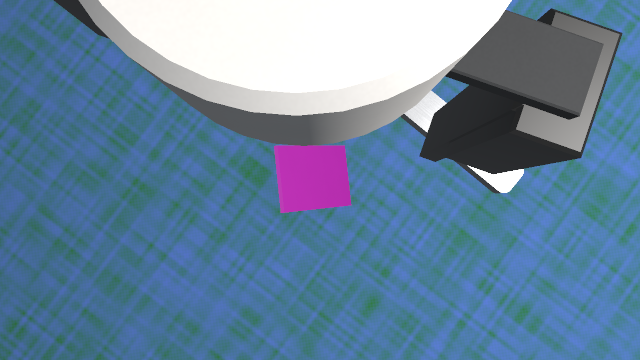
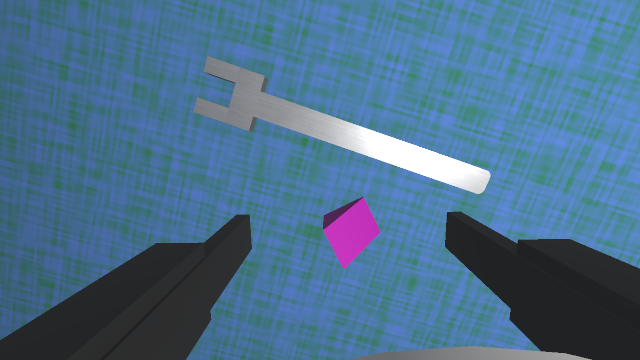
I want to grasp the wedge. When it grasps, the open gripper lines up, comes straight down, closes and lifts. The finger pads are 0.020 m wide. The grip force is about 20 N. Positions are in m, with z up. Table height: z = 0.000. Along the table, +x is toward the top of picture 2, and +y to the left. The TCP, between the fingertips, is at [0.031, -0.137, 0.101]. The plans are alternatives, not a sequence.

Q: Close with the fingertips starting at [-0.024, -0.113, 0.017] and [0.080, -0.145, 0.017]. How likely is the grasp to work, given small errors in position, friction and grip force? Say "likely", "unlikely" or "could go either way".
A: unlikely

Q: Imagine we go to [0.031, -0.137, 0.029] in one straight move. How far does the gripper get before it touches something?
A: All the way

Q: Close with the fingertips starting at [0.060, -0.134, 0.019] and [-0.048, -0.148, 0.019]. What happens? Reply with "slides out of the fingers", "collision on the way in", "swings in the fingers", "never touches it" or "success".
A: success

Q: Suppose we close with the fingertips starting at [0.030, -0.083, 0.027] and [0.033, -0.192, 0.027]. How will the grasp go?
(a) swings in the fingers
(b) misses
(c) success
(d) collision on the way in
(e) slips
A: b

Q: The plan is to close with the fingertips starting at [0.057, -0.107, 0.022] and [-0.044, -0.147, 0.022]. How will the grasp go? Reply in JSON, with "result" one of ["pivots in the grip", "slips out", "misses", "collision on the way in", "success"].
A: {"result": "success"}
